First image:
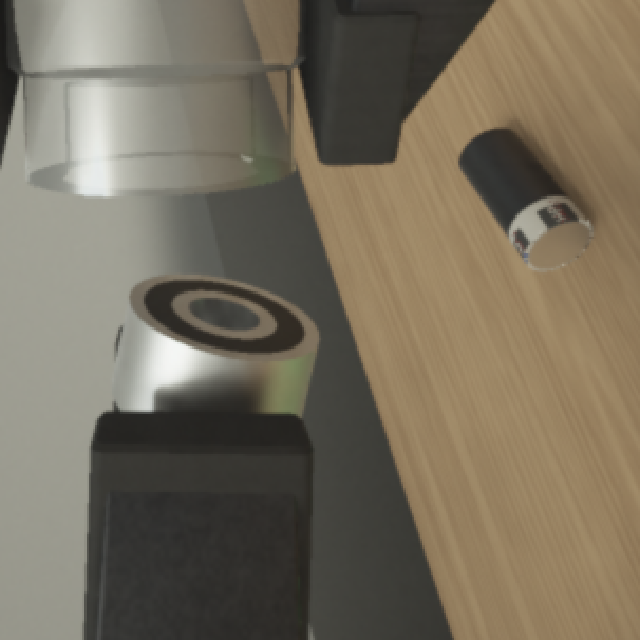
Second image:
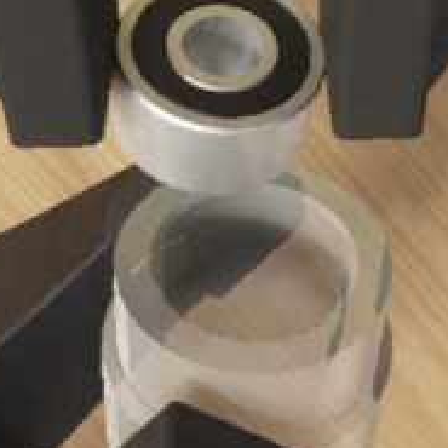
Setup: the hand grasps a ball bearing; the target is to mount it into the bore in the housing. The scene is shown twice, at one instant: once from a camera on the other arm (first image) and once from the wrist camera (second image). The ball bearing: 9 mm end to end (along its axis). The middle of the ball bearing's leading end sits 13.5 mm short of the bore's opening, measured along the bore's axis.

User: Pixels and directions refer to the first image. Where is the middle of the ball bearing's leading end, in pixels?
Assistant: (224, 313)
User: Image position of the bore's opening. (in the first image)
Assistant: (162, 170)
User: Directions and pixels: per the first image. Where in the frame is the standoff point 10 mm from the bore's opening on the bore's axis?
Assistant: (164, 267)
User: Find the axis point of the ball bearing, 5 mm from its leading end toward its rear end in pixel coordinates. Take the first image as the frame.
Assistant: (214, 361)
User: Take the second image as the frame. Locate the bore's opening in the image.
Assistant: (254, 255)
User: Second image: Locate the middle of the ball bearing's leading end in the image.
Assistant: (211, 109)
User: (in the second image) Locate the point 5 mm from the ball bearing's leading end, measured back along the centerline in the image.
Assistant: (217, 76)
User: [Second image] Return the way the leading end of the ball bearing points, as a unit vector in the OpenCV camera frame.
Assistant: [-0.16, 0.68, 0.71]
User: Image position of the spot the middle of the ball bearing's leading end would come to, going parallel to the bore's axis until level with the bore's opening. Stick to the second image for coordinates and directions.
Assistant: (208, 212)
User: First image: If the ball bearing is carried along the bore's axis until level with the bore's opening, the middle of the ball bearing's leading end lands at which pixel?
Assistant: (220, 176)
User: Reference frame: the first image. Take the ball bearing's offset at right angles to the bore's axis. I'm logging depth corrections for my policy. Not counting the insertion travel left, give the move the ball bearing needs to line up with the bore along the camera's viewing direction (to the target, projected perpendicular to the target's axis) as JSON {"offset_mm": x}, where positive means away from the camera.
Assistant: {"offset_mm": 5}
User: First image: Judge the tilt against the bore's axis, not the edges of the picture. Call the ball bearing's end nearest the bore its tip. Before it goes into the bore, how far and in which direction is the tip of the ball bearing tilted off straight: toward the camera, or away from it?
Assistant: 5° toward the camera
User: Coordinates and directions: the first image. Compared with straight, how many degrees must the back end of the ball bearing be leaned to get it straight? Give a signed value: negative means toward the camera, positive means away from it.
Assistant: -5°
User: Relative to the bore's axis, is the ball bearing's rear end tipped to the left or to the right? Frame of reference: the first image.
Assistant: left
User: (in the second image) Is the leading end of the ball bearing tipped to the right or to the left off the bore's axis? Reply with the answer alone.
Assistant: left
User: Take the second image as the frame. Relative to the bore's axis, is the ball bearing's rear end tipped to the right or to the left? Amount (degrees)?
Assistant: right, 5°
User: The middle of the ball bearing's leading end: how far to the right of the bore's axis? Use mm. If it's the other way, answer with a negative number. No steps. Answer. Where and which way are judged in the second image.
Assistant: -5
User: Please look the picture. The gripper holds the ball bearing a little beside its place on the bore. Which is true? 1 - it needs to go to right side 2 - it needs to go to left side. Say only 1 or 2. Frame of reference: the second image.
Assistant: 1
